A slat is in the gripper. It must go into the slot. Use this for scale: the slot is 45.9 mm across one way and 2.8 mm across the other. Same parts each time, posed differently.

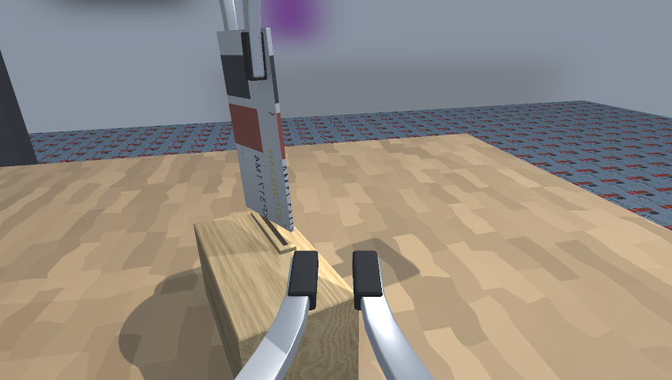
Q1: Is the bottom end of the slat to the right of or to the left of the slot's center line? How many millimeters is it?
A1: Left, 1.1 mm

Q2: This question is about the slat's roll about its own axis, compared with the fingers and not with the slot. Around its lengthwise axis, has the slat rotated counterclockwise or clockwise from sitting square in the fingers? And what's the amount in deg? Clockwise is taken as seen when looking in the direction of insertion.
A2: Counterclockwise, 14°

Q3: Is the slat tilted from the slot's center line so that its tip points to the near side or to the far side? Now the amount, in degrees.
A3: 0°

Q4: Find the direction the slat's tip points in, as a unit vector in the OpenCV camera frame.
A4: [0.06, 0.92, 0.39]

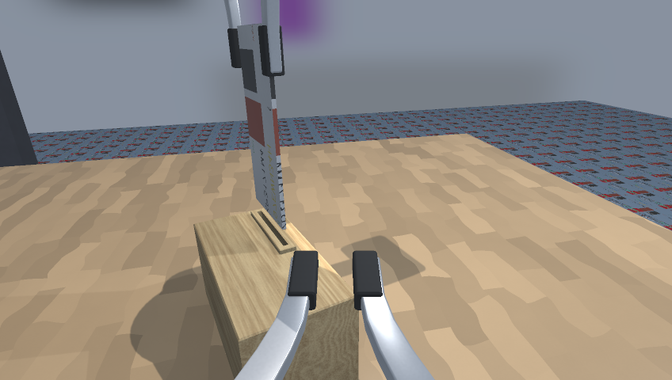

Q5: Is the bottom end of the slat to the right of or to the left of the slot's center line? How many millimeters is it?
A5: 0.0 mm

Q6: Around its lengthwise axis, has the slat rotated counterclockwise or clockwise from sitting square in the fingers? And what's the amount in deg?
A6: 0°

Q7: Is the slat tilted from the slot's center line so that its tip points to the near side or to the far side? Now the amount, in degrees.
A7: 0°

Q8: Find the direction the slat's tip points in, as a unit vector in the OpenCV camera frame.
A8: [0.02, 0.93, 0.37]

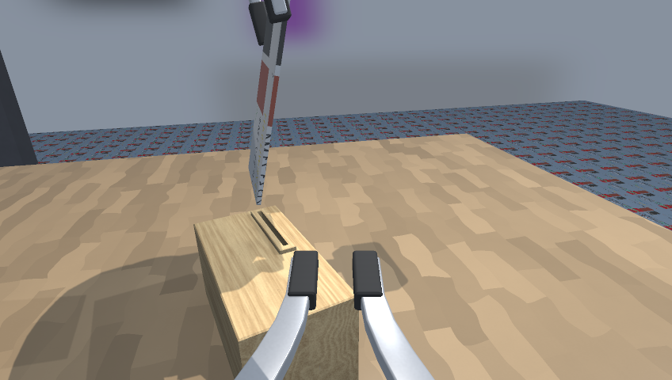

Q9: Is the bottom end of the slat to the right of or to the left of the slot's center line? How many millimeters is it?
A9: Left, 6.9 mm

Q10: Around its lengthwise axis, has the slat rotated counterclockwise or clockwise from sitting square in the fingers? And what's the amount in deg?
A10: Counterclockwise, 3°

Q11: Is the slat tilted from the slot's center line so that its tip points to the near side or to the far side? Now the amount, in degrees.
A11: Far side, 4°

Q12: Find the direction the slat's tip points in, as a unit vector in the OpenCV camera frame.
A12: [-0.20, 0.90, 0.38]

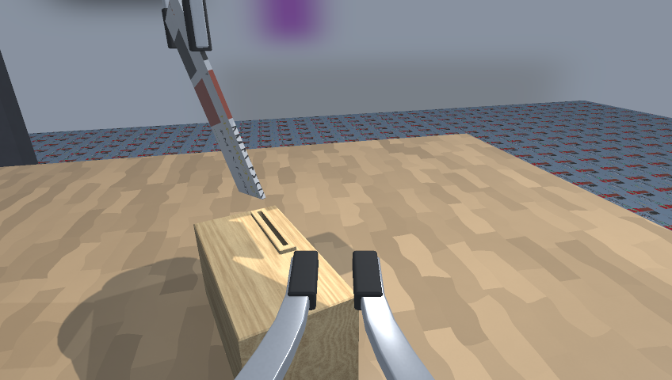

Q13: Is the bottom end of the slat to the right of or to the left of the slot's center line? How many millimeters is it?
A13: Left, 8.8 mm

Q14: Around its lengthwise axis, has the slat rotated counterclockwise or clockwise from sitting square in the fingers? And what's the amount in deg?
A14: Counterclockwise, 2°

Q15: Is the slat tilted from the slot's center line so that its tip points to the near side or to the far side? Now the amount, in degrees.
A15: Near side, 11°

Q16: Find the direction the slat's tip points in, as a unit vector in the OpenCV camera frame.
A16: [0.33, 0.91, 0.24]

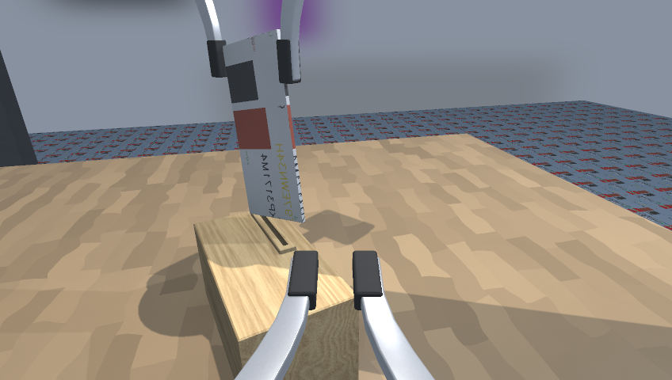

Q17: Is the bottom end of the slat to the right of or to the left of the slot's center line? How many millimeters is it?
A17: Right, 3.0 mm

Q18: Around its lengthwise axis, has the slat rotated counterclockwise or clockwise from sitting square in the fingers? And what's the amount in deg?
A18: 0°

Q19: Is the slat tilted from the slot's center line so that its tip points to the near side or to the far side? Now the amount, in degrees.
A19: Near side, 10°

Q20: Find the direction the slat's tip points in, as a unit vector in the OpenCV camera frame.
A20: [0.11, 0.97, 0.21]
